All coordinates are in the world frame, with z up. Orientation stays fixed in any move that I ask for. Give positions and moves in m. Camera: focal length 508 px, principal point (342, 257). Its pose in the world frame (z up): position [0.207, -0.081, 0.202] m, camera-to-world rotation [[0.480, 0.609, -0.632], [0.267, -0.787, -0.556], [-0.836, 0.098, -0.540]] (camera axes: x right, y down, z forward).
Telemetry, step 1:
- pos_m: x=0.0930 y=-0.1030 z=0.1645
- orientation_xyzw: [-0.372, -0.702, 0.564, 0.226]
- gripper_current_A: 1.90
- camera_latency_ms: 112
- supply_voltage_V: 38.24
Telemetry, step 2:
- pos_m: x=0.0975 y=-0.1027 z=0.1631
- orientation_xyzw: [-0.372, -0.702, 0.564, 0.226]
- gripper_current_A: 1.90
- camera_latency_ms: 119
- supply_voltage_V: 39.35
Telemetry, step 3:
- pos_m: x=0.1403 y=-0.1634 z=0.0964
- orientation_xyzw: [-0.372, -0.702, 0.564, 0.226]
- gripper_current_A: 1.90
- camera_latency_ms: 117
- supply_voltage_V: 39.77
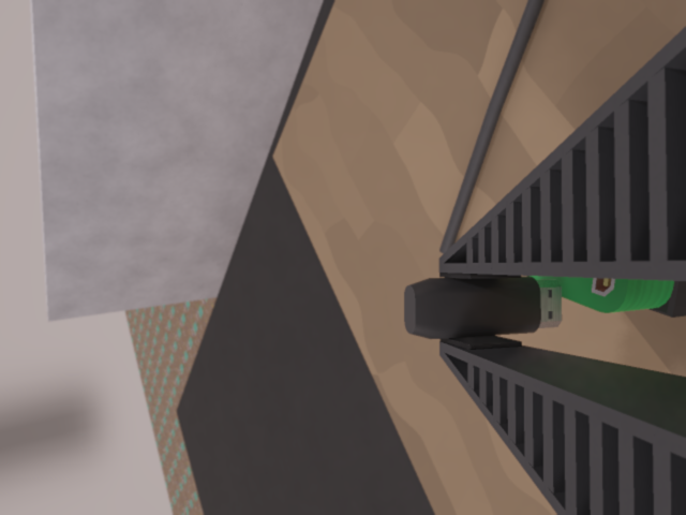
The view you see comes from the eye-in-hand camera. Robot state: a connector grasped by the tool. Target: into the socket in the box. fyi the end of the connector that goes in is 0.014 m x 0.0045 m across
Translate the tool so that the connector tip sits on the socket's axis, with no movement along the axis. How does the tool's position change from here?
x=0.0054 y=0.0189 z=0.0032
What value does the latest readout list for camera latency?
117 ms
